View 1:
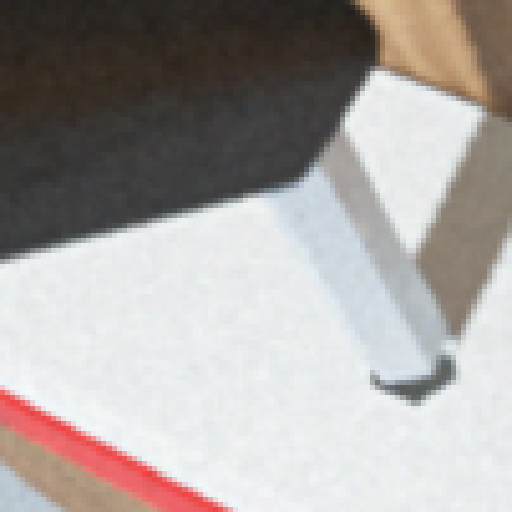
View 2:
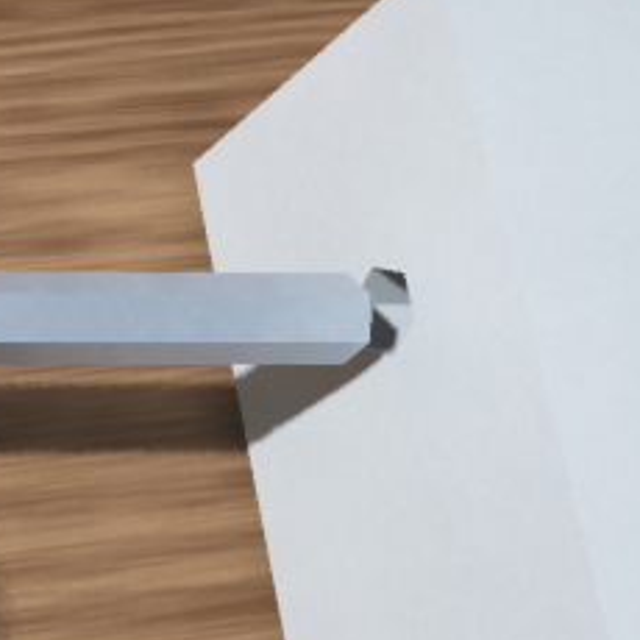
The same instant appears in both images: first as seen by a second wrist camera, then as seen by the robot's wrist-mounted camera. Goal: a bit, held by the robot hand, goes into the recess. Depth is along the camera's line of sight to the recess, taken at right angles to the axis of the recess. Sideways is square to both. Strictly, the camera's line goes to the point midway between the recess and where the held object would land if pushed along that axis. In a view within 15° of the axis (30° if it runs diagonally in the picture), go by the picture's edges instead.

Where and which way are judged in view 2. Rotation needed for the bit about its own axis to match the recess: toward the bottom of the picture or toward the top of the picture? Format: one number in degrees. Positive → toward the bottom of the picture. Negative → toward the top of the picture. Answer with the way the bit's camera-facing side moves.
-21
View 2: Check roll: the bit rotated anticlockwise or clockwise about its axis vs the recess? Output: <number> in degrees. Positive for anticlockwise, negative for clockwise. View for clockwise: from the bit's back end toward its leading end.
-21
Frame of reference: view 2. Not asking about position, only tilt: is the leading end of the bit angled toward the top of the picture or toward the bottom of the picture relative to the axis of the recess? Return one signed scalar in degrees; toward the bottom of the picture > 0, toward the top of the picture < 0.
0
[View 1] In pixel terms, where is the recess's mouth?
(413, 360)
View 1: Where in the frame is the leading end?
(402, 342)
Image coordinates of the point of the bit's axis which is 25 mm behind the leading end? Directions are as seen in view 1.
(326, 207)
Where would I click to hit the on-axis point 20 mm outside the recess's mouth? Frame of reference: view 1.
(356, 260)
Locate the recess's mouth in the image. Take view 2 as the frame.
(382, 311)
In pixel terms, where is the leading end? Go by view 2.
(350, 318)
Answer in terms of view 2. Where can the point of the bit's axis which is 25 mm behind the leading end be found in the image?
(38, 318)
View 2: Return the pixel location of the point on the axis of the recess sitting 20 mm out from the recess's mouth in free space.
(135, 309)
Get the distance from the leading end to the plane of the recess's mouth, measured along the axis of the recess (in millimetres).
3 mm
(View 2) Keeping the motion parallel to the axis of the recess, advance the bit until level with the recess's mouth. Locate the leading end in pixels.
(381, 318)
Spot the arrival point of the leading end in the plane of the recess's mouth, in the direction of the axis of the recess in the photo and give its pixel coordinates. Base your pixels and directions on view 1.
(409, 354)
